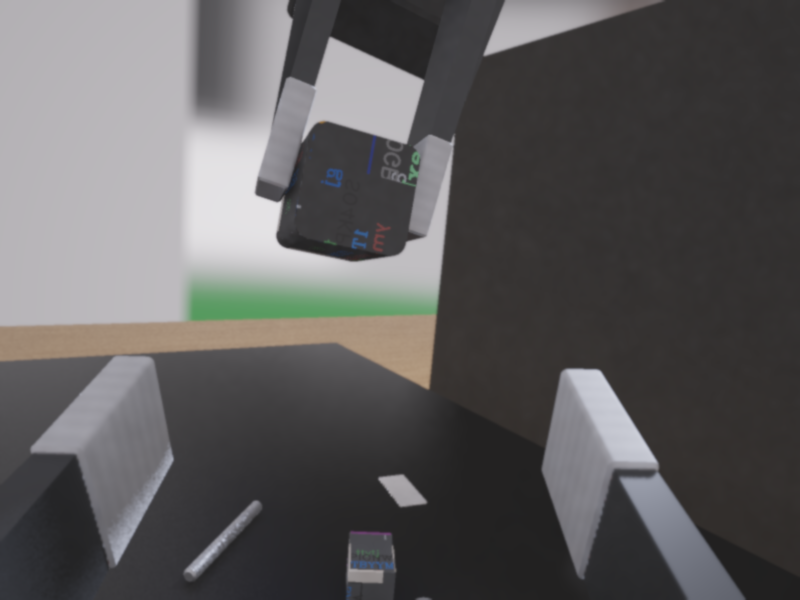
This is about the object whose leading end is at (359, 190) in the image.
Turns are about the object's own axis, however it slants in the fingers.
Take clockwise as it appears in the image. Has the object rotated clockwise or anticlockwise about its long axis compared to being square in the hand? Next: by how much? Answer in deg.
6 degrees anticlockwise
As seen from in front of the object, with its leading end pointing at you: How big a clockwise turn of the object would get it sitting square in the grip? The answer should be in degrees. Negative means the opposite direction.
6
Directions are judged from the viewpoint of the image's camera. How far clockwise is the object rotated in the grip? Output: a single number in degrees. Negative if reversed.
-6
